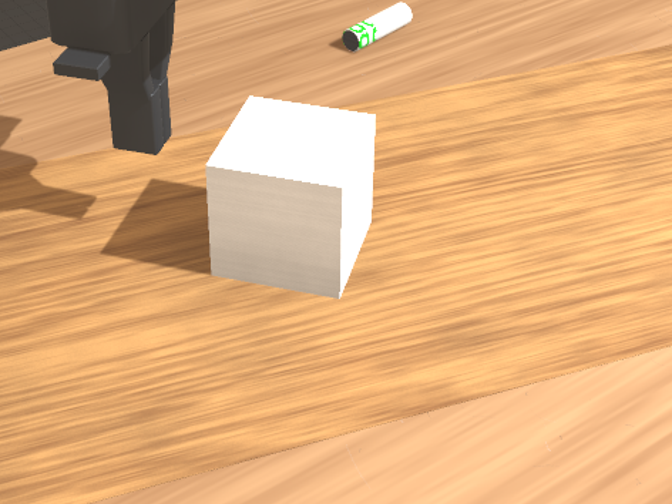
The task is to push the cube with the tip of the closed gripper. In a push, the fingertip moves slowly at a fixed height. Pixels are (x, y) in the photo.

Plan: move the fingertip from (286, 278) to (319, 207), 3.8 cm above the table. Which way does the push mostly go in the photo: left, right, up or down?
up

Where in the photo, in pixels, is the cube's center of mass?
(293, 194)

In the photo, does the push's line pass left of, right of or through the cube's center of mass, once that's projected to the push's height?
Right of it

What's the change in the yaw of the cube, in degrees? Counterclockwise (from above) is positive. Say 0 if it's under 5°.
12
